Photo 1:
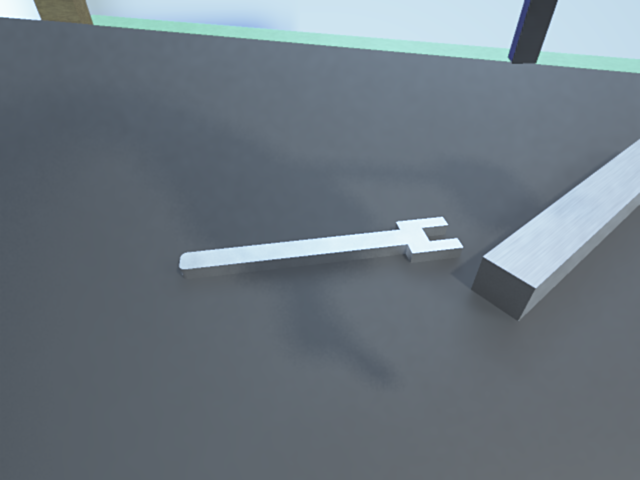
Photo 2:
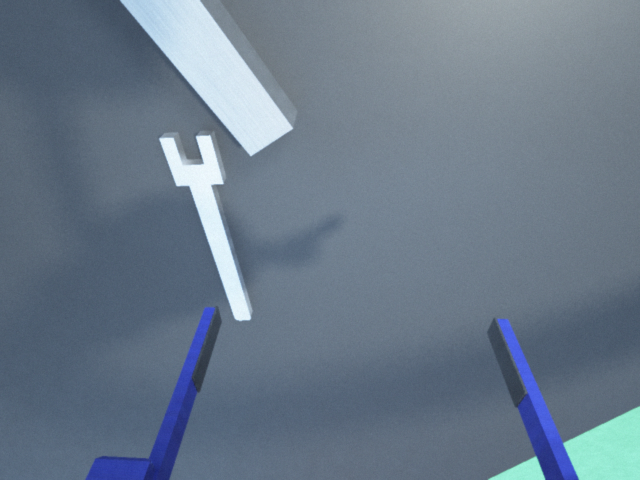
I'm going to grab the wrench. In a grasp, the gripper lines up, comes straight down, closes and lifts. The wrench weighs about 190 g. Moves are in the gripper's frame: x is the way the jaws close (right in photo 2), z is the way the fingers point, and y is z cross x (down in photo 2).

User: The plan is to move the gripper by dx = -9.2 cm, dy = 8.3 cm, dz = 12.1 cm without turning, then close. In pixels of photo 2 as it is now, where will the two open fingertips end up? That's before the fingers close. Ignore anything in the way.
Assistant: [159, 257] and [288, 262]

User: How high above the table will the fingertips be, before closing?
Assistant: 0.6 cm

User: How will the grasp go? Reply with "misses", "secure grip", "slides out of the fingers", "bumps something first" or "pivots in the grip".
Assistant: secure grip

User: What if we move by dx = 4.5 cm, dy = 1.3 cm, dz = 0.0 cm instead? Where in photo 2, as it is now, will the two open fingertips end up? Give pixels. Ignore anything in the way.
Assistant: [337, 339] and [596, 350]

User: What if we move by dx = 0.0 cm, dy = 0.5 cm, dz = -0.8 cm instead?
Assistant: [216, 340] and [492, 352]
